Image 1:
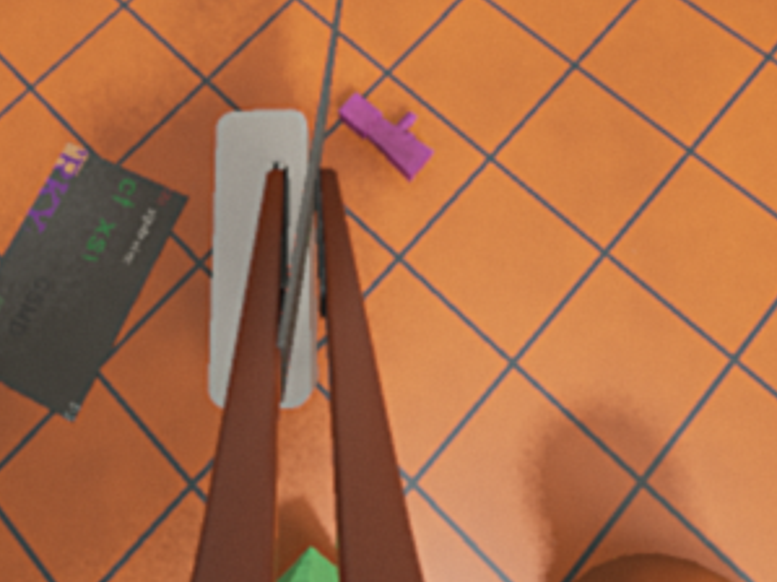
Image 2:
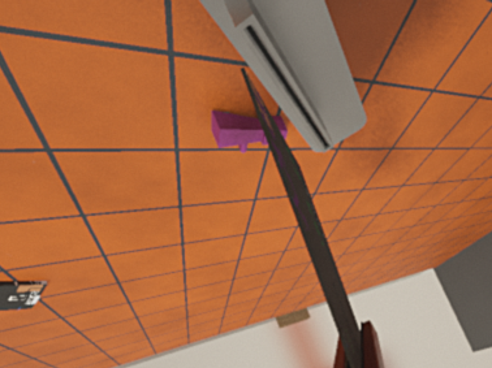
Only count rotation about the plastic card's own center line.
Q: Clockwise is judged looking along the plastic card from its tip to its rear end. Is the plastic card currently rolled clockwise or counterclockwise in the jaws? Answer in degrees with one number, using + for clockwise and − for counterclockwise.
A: -10

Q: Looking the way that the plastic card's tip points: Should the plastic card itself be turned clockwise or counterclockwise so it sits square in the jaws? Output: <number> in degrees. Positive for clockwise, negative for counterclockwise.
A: -10
